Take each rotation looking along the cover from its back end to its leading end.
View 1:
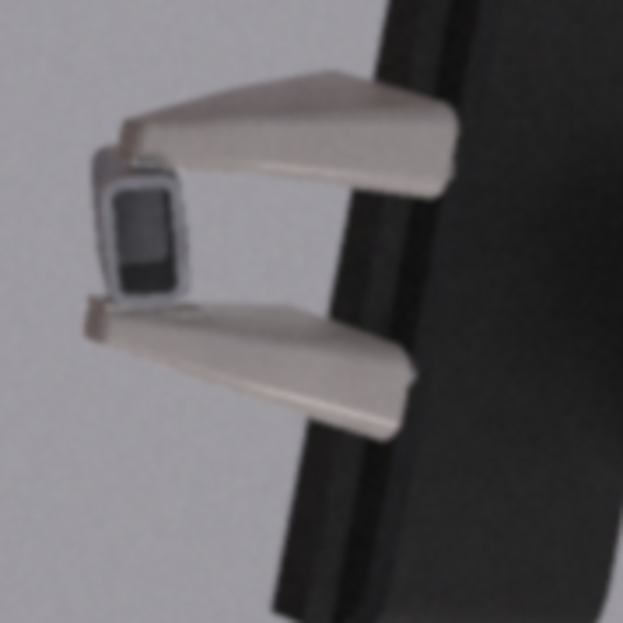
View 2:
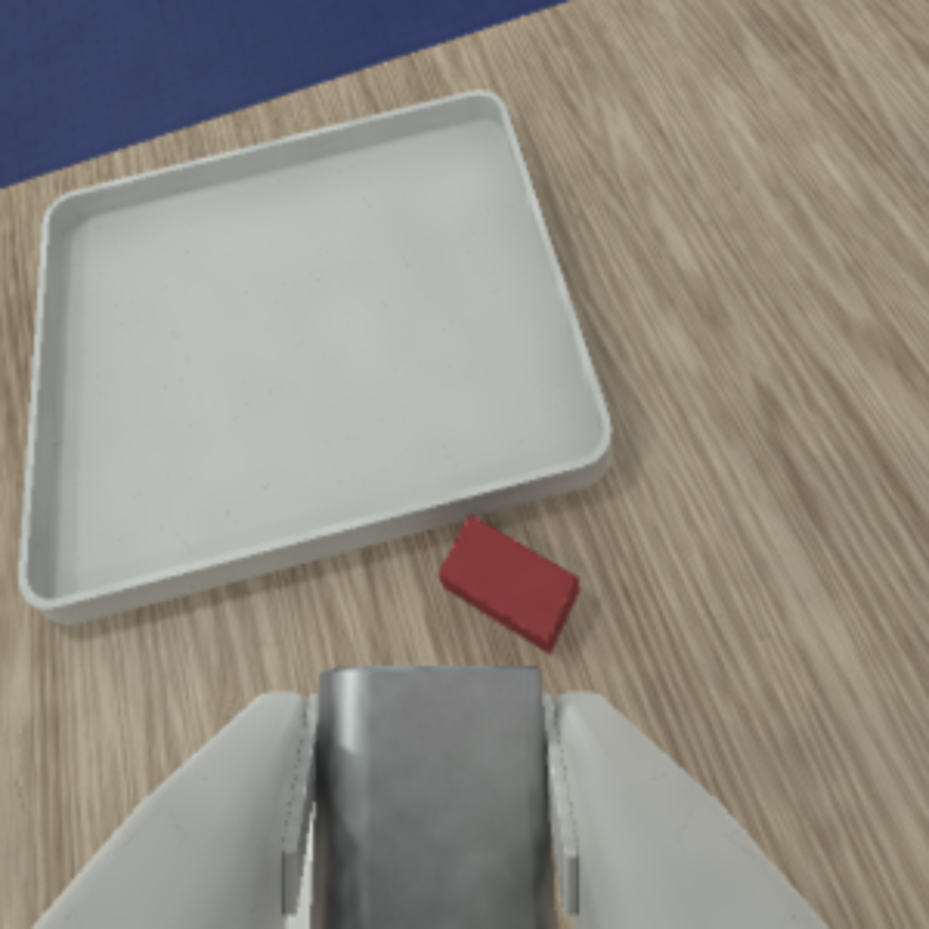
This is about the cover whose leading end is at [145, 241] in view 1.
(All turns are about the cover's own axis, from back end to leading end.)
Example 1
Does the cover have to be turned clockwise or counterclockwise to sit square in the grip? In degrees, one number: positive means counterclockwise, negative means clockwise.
15
